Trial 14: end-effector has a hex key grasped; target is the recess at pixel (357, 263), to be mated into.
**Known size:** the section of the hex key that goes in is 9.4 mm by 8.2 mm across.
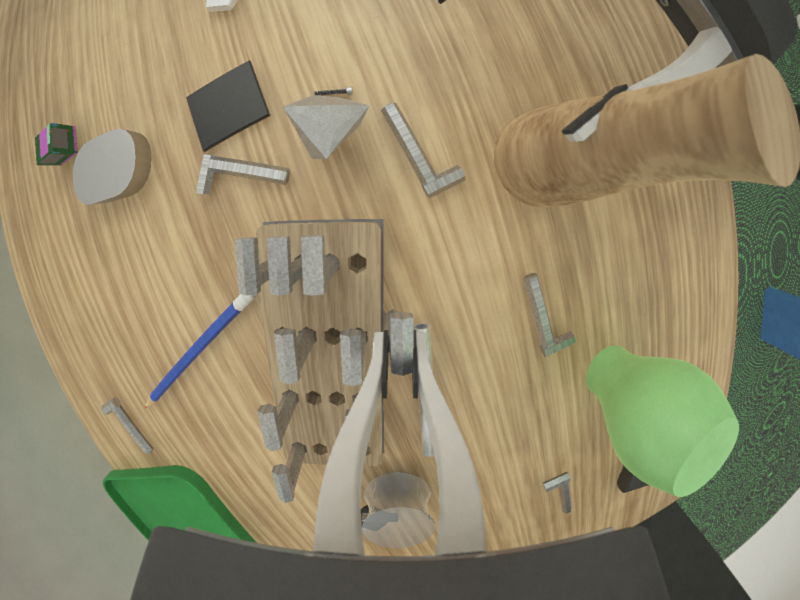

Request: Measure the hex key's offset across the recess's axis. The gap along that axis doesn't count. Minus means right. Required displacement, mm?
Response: 17.7 mm
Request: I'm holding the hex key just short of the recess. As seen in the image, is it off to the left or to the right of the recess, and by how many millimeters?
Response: To the right, 17.7 mm
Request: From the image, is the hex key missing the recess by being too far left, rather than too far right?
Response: No
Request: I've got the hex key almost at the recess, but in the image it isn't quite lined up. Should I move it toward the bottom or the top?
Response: top
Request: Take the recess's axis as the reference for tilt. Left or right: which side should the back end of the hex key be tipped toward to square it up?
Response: Left
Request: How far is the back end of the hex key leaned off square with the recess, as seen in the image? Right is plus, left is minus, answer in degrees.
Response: 2°
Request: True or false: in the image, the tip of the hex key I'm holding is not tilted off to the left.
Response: False
